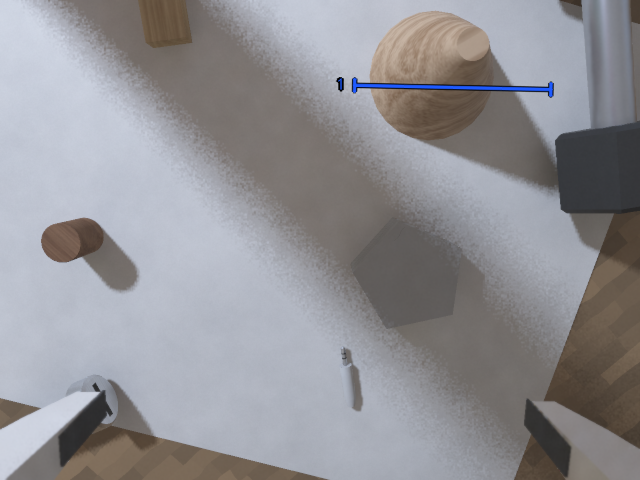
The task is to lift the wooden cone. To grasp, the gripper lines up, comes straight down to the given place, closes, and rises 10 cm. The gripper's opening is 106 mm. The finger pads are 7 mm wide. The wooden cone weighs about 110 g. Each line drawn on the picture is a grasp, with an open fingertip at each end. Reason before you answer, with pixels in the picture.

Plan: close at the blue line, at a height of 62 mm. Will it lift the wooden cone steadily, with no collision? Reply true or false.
Open fingertips: [354, 85] and [550, 89]
Way in: clear.
The fingers overlap it by 10 mm from their tips.
They meet a corner or a slope.
That's too steep for friction to hold.
Answer: false
